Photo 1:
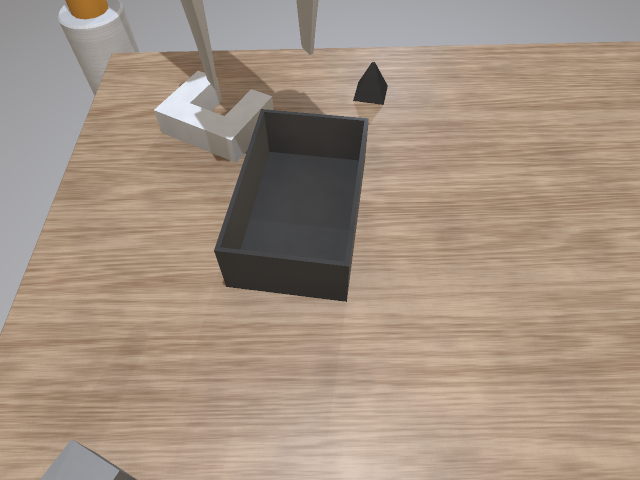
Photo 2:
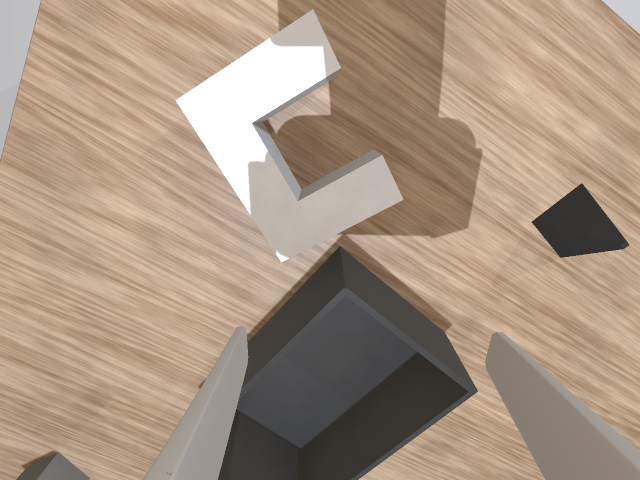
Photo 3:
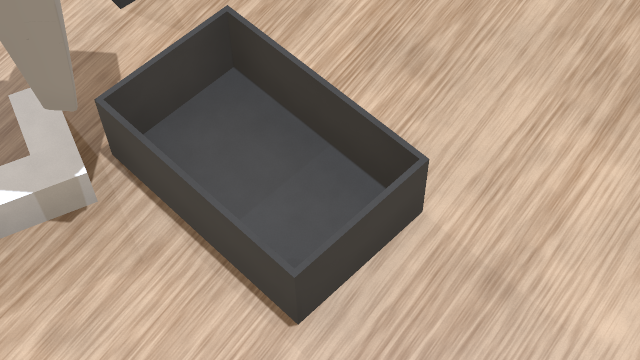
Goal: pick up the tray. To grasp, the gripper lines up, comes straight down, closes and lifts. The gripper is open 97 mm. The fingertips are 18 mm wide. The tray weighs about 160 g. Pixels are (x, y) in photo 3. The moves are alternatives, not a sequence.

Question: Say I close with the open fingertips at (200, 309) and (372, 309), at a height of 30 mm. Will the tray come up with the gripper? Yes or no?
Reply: No

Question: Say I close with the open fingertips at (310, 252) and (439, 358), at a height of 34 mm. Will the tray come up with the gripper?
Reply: Yes.

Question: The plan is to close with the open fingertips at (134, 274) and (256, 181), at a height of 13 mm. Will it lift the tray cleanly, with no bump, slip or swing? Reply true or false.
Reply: true

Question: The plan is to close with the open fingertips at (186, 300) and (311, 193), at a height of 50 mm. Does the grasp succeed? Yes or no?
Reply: Yes

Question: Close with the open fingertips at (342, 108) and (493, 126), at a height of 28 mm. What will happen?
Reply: A finger hits the tray on the way in.
